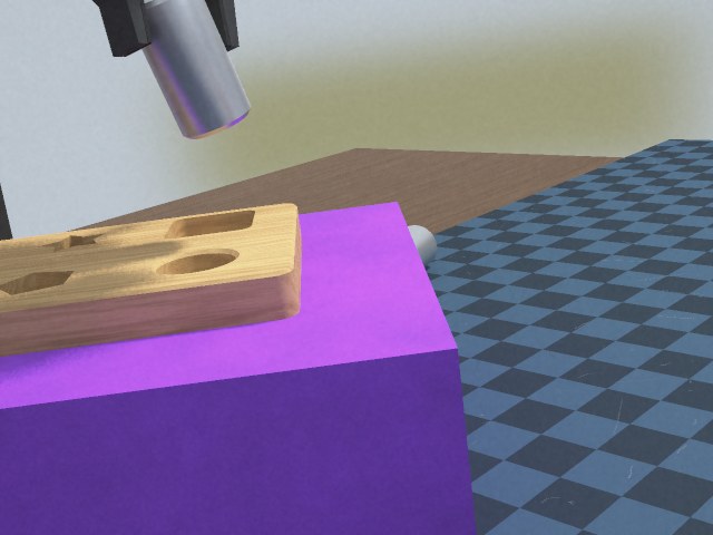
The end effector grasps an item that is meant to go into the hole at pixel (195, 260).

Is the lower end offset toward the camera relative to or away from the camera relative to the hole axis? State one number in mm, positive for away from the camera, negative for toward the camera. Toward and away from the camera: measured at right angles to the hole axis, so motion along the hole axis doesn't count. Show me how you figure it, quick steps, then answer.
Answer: Lower end at (218, 124), hole at (195, 260)
Gap along the axis ≈ 46.8 mm
Pushed straight in, it lands at (237, 236)
Its miss has a component of 16.8 px away from the camera
Scale that way ≈ 0.59 px/mm
Offset = 16.8 / 0.59 = 28.5 mm
=> +28.5

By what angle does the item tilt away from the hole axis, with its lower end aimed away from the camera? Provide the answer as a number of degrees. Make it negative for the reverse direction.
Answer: +5

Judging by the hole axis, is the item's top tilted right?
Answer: no

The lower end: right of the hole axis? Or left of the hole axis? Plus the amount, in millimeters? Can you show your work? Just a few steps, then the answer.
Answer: Lower end at (218, 124), hole at (195, 260)
Gap along the axis ≈ 46.8 mm
Pushed straight in, it lands at (237, 236)
Its miss has a component of 45.1 px right
Scale that way ≈ 2.52 px/mm
Offset = 45.1 / 2.52 = 17.9 mm
=> 17.9 mm right

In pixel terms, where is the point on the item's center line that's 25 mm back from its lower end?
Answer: (192, 67)

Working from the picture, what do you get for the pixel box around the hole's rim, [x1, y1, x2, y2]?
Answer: [155, 249, 235, 273]

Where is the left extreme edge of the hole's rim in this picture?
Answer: (155, 267)

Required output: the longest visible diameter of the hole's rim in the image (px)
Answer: 81

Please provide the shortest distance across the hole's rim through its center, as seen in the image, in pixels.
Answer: 20

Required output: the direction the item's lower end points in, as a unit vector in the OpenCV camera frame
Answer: [0.36, 0.85, 0.39]

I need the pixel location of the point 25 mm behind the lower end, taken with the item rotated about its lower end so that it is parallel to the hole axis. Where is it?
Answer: (208, 61)

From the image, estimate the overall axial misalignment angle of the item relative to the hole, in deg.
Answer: 16
